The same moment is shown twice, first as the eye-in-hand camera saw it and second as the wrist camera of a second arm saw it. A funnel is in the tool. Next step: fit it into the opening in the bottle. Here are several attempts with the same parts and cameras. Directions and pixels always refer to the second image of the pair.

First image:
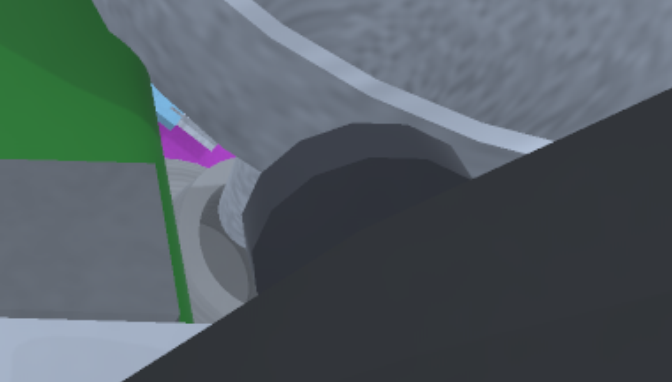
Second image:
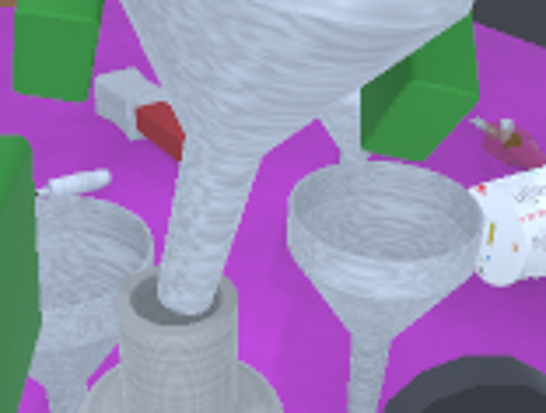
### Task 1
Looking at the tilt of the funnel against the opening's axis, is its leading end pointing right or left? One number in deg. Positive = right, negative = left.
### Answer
-13

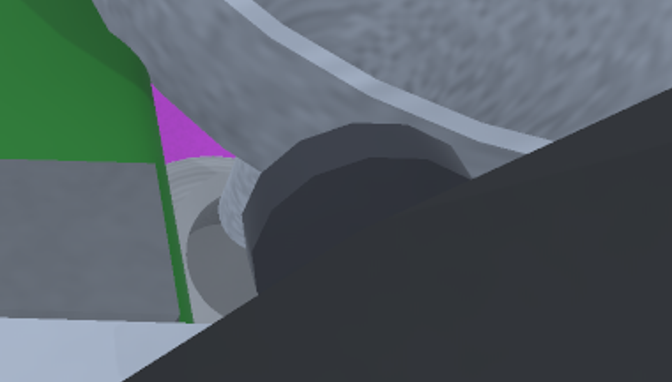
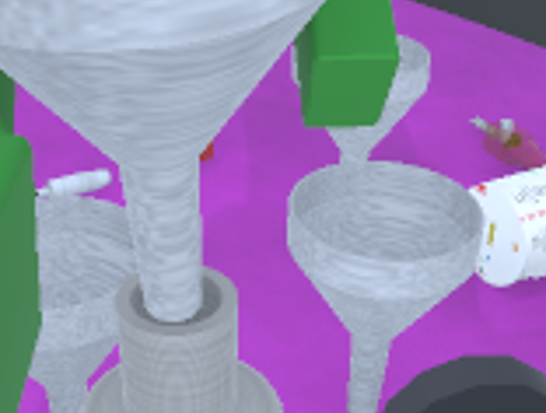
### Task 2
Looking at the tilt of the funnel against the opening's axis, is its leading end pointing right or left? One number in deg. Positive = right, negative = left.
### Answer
3

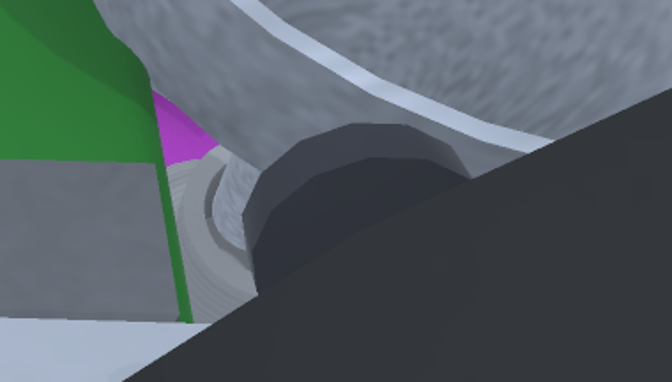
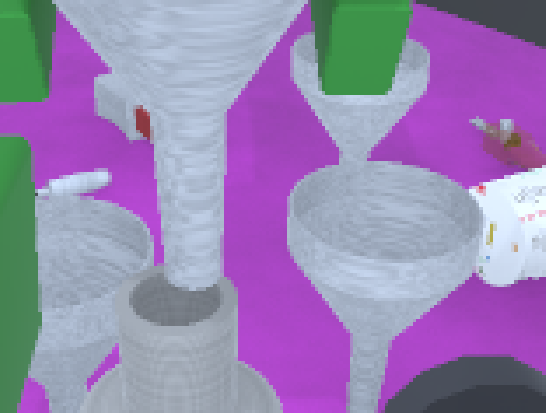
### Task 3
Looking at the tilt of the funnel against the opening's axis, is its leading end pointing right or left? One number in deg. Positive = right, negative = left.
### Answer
1
